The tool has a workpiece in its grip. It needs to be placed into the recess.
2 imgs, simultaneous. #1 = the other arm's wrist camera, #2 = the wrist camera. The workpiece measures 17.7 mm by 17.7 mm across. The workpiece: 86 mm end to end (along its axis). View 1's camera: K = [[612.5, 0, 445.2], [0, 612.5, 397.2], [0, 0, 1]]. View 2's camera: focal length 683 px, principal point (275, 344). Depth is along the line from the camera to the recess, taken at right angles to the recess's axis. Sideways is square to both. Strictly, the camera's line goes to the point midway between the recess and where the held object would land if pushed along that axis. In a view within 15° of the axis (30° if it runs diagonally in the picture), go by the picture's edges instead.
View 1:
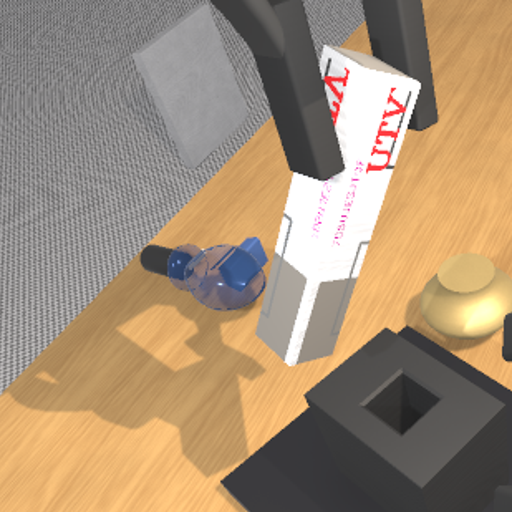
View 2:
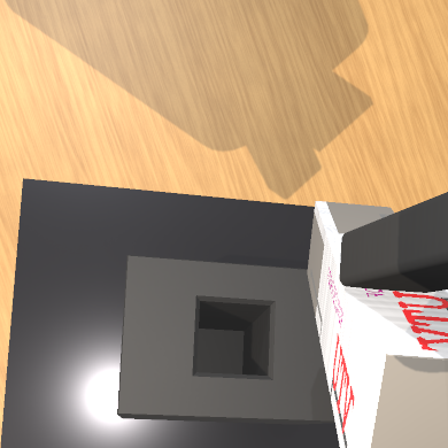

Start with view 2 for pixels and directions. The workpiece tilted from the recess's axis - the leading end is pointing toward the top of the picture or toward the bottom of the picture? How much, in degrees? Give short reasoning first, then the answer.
Leading end at (347, 240)
50 mm back along its center line: (380, 316)
If it were straight, that would be at (436, 159)
The difference has a component of 146.7 px toward the bottom of the picture
At about 5.72 px/mm, that's 146.7 / 5.72 = 25.6 mm
Its back end leans asin(25.6 / 50) = 31° that way, so its leading end points toward the top of the picture
Final answer: up, 31 degrees
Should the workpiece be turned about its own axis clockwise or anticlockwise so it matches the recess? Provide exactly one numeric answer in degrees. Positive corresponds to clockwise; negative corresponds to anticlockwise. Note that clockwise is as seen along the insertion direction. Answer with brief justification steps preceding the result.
Across its leading end, its midline runs from (311, 237) to (384, 243)
Matched to the recess, that would run from (311, 237) to (384, 243)
So it's rolled about 0°
Final answer: 0
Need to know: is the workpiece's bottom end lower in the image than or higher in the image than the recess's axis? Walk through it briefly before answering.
Leading end at (347, 240), recess at (234, 337)
Gap along the axis ≈ 33.5 mm
Pushed straight in, it lands at (313, 272)
Its miss has a component of 68.2 px toward the top of the picture
Scale that way ≈ 3.49 px/mm
Offset = 68.2 / 3.49 = 19.5 mm
Final answer: higher
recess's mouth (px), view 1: (401, 400)
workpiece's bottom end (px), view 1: (294, 345)
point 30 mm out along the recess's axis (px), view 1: (387, 345)
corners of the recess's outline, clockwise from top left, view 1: (363, 404), (401, 370), (440, 397), (401, 432)
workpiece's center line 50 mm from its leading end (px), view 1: (335, 200)
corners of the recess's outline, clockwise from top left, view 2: (200, 300), (271, 304), (268, 375), (196, 371)
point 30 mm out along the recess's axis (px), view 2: (252, 320)
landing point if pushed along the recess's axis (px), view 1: (321, 405)
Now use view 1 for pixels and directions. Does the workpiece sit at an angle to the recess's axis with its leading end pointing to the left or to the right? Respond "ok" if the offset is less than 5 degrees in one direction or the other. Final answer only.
left
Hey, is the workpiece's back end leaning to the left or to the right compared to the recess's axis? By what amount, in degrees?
right, 31 degrees
